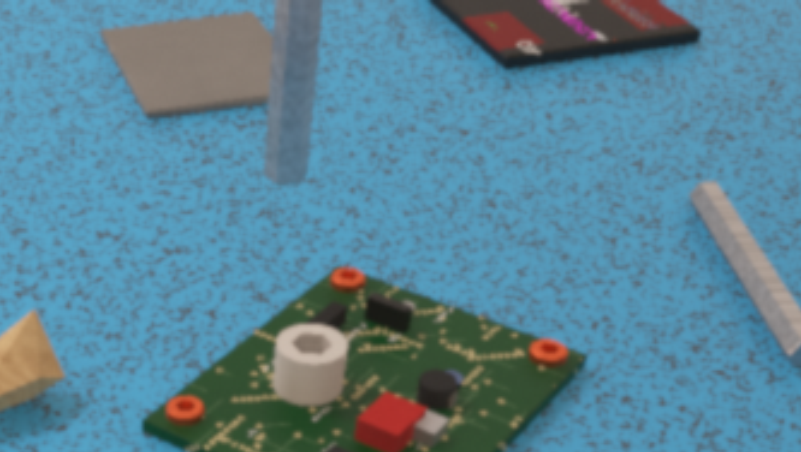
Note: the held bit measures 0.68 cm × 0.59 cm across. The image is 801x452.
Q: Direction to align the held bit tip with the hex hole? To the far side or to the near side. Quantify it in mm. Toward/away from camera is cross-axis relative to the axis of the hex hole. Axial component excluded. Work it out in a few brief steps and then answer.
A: Tip at (285, 176), hex hole at (311, 343)
Gap along the axis ≈ 37.7 mm
Pushed straight in, it lands at (269, 375)
Its miss has a component of 34.8 px to the near side
Scale that way ≈ 3.23 px/mm
Offset = 34.8 / 3.23 = 10.8 mm
Answer: 10.8 mm to the far side
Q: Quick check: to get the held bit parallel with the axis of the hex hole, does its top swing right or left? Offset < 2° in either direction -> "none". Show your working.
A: Tip at (285, 176)
20 mm back along its center line: (295, 50)
If it were straight, that would be at (295, 50)
The difference has a component of 0.0 px right
At about 6.92 px/mm, that's 0.0 / 6.92 = 0.0 mm
Its top leans asin(0.0 / 20) = 0° that way
Answer: none
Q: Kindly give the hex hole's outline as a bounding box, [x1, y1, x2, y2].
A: [292, 333, 331, 354]
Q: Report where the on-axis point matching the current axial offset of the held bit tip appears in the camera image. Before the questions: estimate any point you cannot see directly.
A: (332, 146)
